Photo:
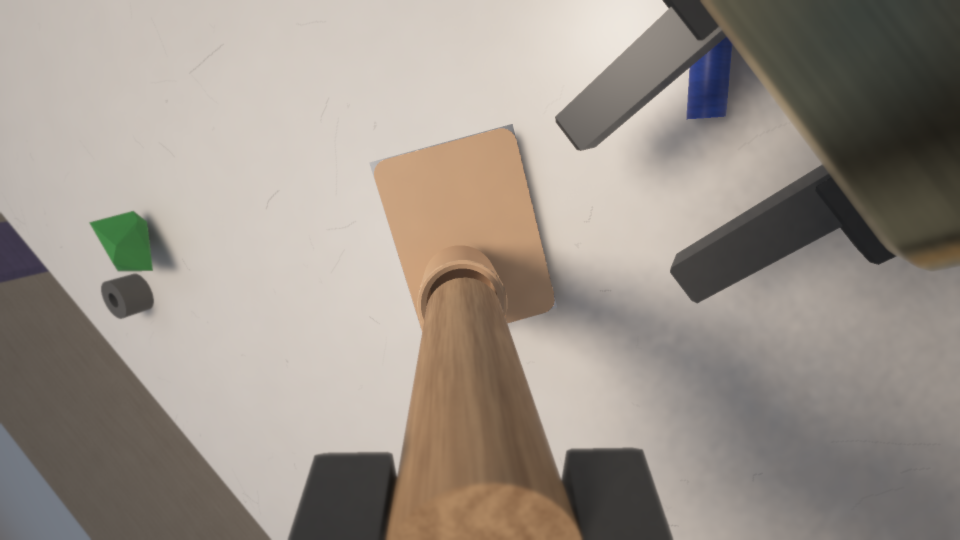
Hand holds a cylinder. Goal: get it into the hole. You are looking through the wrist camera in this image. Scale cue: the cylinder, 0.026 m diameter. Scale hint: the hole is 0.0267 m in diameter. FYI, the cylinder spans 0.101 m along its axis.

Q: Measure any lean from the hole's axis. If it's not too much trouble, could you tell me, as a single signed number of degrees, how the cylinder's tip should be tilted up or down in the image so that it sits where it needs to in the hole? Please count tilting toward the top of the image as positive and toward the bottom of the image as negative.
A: -3°
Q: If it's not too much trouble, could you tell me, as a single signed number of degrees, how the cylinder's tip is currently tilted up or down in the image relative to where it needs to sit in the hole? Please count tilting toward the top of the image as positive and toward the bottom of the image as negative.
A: +3°
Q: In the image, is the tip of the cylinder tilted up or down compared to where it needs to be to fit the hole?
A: up
